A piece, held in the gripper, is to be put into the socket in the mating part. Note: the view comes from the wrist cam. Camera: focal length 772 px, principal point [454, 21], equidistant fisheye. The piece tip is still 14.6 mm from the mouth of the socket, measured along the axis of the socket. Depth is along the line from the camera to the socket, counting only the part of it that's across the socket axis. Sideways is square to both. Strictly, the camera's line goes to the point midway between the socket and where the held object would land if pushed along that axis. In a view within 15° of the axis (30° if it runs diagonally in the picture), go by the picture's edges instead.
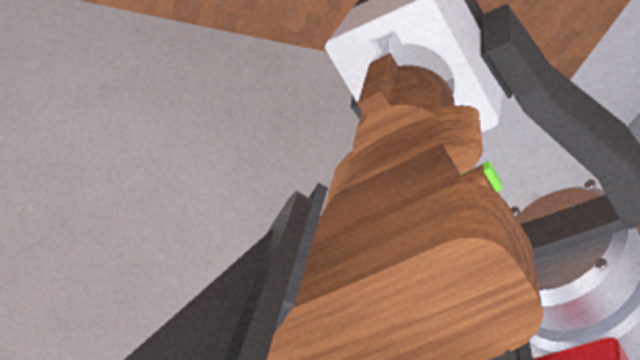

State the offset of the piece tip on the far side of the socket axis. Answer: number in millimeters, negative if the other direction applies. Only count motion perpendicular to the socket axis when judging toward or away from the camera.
-2
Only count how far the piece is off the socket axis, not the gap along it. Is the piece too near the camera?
Yes
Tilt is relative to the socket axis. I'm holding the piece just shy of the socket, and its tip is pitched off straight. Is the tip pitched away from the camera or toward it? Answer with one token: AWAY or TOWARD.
AWAY
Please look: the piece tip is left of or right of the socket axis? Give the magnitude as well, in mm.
2 mm right
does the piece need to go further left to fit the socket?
yes
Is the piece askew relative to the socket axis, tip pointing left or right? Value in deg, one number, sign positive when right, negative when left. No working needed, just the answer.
-6
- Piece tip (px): [410, 106]
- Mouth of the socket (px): [411, 84]
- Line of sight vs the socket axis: 29 degrees
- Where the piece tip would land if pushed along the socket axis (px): [420, 82]
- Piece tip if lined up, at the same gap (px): [401, 109]
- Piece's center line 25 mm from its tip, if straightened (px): [390, 154]
